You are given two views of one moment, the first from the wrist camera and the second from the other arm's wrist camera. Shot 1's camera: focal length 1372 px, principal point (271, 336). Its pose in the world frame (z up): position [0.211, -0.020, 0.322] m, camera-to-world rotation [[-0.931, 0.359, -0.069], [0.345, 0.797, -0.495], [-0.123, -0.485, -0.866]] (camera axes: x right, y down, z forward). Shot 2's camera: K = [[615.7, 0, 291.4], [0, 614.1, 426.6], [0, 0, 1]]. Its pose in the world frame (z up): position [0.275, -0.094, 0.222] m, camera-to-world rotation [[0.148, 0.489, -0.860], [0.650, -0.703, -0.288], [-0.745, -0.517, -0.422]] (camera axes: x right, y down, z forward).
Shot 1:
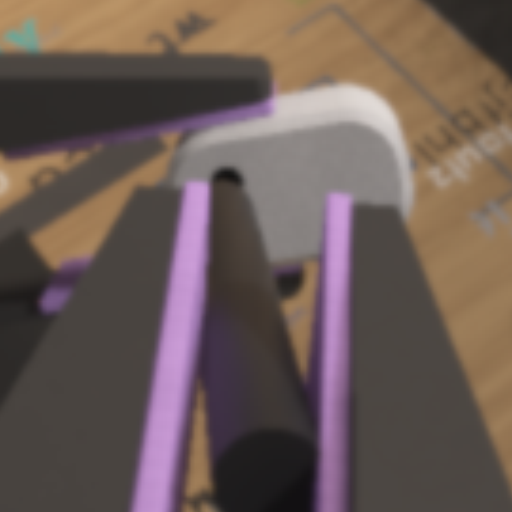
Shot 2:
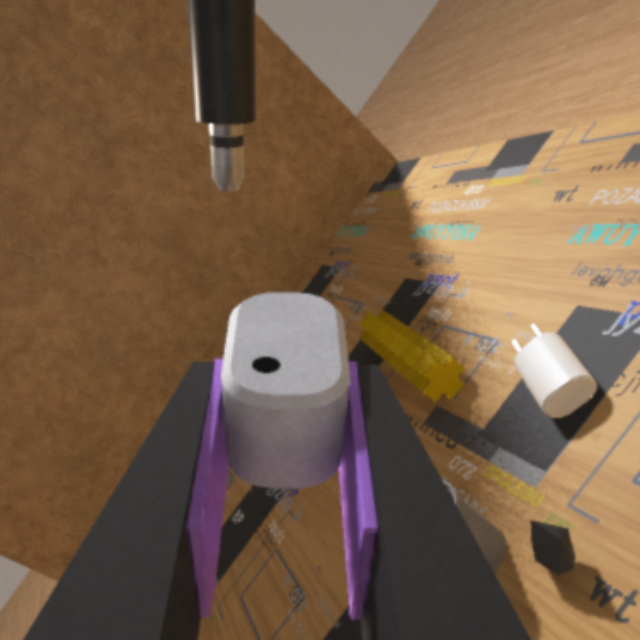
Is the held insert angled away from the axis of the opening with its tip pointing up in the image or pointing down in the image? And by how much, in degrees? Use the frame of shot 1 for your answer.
Down, 1.1 deg
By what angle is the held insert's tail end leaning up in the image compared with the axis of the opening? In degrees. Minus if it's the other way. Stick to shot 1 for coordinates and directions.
1.1
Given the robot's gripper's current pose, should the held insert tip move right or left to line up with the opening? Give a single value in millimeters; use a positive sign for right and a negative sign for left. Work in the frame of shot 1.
-0.3
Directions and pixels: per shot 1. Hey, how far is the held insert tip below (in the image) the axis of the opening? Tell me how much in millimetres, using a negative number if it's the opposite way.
-4.2
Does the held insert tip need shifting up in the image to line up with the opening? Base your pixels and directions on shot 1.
No
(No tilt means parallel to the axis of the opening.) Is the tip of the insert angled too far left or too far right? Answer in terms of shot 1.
Too far left
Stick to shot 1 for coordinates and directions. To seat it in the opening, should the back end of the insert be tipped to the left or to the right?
left
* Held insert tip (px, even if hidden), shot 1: (218, 197)
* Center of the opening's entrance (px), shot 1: (227, 182)
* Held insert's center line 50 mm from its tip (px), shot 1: (250, 375)
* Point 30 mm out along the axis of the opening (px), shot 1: (212, 258)
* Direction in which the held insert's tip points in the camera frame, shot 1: [-0.08, -0.32, 0.94]
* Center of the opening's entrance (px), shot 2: (266, 364)
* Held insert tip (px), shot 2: (228, 188)
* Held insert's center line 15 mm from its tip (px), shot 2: (222, 28)
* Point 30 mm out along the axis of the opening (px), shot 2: (264, 126)
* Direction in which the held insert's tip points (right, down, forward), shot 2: [-0.02, 0.81, 0.58]
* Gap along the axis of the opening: 23.2 mm
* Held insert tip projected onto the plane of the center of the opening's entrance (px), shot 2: (236, 359)
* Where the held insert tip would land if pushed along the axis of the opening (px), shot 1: (229, 146)
